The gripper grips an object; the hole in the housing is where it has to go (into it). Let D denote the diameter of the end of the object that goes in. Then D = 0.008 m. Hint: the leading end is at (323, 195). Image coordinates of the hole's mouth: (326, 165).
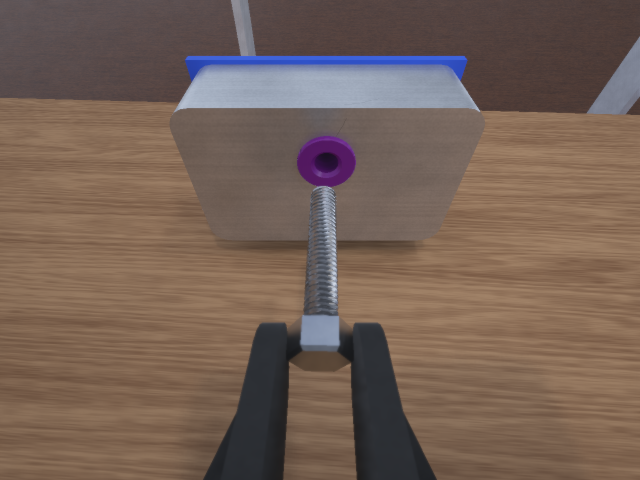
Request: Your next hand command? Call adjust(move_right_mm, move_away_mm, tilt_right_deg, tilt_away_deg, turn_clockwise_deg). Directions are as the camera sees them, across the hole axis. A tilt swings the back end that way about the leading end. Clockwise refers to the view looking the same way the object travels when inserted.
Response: adjust(1.1, 5.1, 1, 2, 0)
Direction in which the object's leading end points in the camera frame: [0.02, -0.75, 0.66]
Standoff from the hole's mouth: 22 mm
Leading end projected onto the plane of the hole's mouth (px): (323, 153)
